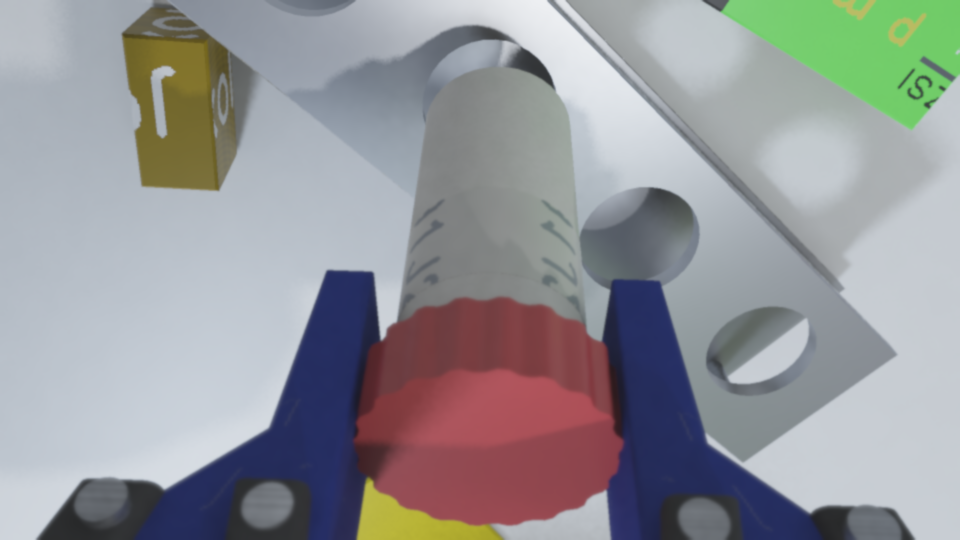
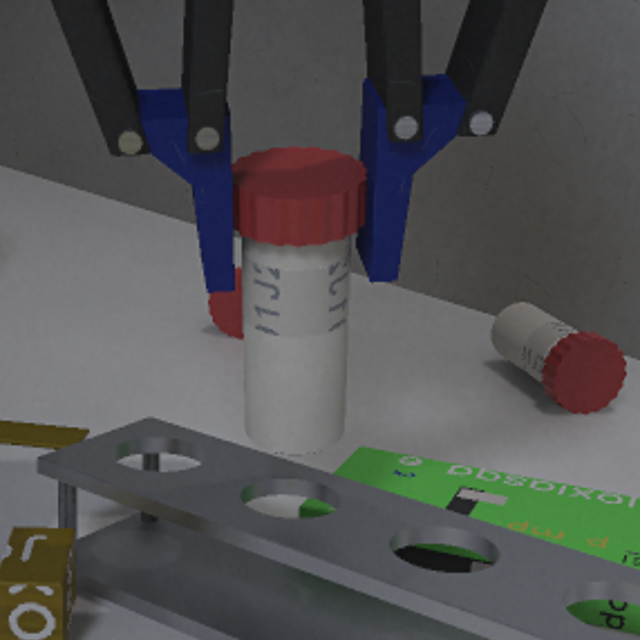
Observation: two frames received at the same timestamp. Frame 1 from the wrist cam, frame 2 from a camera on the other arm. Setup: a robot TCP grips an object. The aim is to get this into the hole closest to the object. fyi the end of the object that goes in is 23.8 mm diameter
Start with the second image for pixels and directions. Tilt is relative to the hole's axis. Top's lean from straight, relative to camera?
13° toward the camera.
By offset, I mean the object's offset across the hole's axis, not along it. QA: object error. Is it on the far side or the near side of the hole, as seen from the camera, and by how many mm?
Far side, 2.5 mm
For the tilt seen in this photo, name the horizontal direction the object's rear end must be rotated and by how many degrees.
Right, 3°
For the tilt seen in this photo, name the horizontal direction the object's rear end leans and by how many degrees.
Left, 3°
